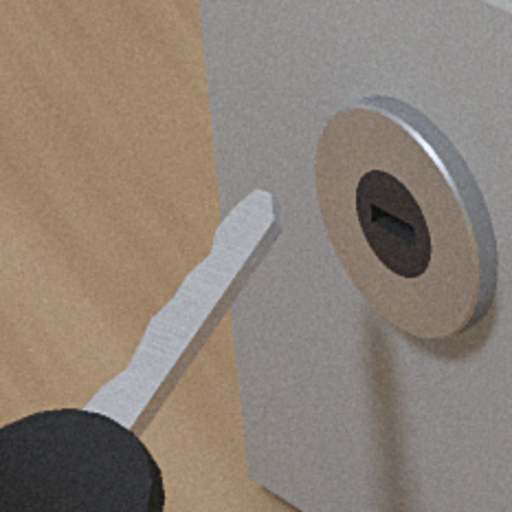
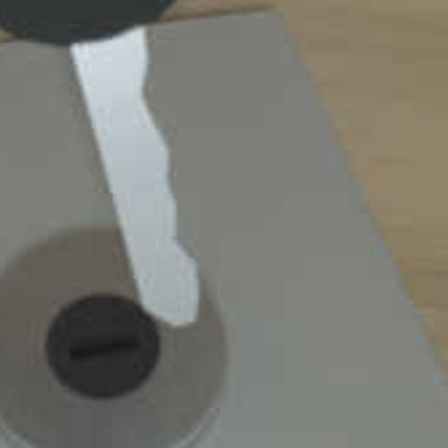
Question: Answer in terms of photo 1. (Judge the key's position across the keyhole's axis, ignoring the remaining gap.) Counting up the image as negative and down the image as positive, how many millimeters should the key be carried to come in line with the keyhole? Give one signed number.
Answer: +8.5 mm

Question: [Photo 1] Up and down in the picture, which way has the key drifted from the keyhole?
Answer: Up

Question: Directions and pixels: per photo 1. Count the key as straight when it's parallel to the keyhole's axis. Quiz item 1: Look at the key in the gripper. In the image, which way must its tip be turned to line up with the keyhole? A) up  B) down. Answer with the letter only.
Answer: B

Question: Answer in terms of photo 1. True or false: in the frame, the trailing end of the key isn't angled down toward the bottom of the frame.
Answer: False

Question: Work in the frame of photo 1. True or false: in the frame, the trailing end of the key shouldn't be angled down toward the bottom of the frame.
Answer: True

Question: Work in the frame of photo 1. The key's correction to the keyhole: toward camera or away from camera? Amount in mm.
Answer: Toward camera, 3.5 mm.

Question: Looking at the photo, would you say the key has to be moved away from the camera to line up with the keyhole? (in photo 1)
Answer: No

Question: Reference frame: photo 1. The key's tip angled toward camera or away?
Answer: toward

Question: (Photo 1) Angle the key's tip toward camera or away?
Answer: away

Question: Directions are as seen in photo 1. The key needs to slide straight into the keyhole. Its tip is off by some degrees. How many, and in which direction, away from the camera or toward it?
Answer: 10 degrees, toward the camera.
